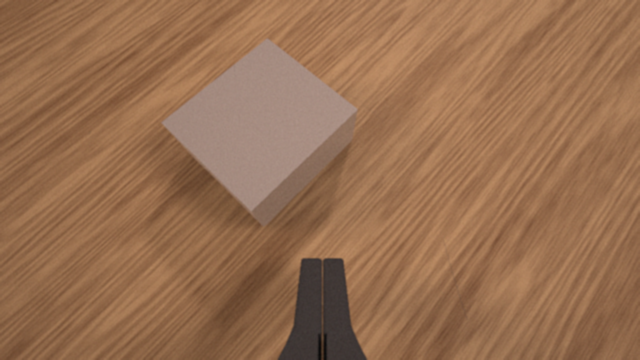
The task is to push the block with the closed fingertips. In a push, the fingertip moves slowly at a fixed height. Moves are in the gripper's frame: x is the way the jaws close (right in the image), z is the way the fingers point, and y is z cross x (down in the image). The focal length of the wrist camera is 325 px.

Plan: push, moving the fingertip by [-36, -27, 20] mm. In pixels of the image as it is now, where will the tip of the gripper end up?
[240, 198]

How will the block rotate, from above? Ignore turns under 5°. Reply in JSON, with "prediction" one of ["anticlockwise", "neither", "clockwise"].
{"prediction": "clockwise"}
